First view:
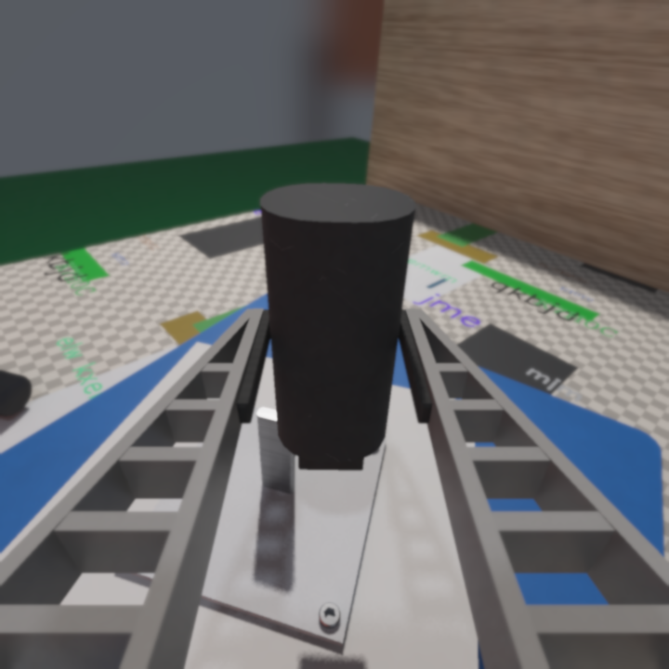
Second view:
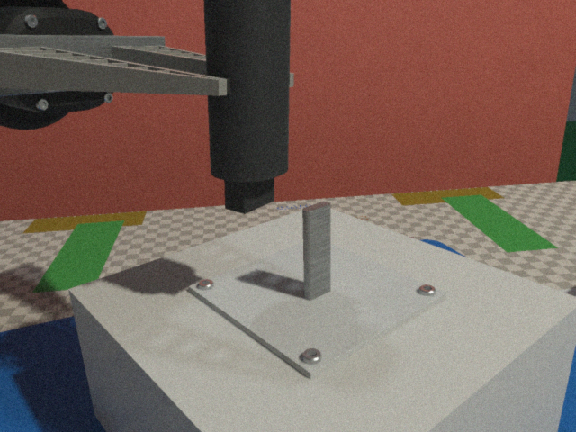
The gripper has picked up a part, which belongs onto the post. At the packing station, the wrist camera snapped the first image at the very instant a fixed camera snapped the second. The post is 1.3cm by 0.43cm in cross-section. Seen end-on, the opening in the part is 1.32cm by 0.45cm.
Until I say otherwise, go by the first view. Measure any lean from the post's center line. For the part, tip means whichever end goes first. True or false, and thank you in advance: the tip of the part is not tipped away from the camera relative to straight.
True
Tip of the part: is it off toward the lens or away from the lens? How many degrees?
Toward the lens, 2°
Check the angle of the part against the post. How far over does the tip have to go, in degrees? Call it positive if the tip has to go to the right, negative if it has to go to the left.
-2°
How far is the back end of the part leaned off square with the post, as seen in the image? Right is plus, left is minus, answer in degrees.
-2°
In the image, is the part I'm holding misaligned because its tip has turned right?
Yes
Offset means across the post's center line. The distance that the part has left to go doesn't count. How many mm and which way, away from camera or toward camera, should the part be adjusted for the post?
19 mm away from the camera.
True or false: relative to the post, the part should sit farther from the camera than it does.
True
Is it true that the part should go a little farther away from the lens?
Yes
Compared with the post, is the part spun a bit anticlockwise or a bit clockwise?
anticlockwise
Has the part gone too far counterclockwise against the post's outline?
Yes
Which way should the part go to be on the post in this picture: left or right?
left
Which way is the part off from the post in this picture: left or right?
right
